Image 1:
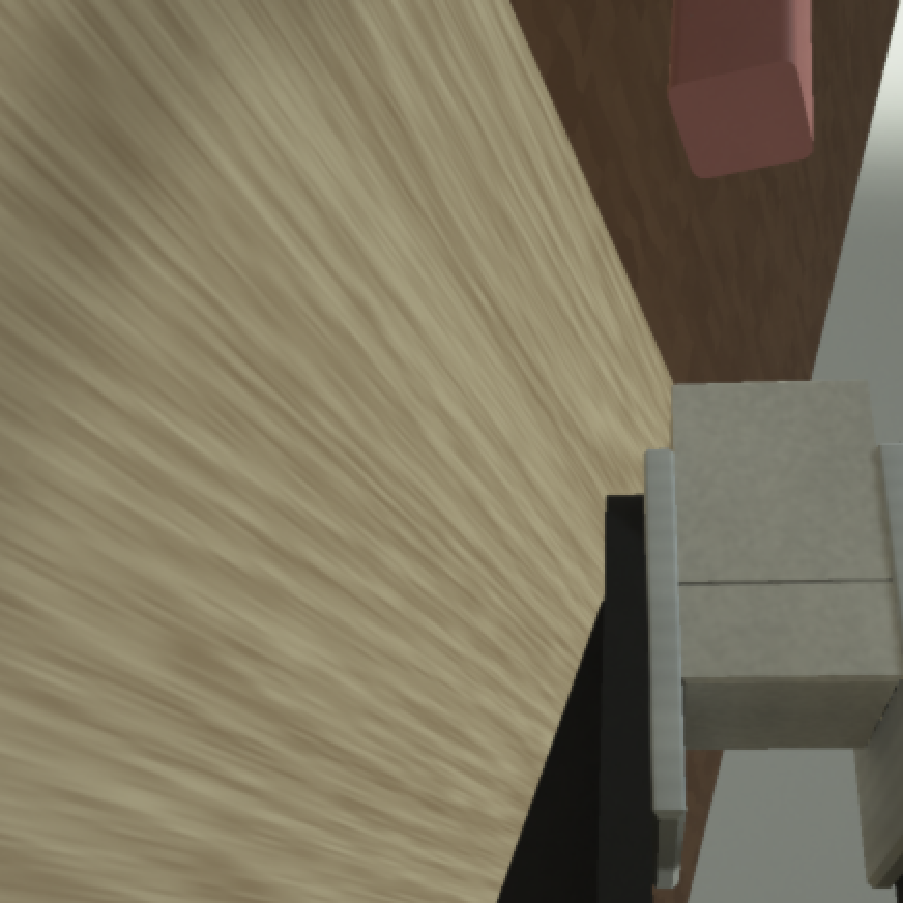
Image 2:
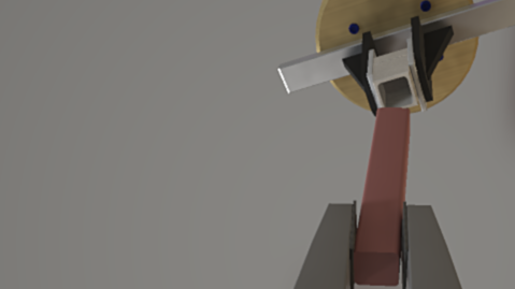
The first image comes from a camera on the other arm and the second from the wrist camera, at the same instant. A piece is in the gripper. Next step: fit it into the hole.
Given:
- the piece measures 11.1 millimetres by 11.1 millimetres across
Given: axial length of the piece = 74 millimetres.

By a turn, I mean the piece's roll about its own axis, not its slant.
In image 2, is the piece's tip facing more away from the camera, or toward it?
away
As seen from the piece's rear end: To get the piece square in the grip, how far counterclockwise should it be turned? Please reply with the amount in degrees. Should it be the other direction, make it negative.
-2.5
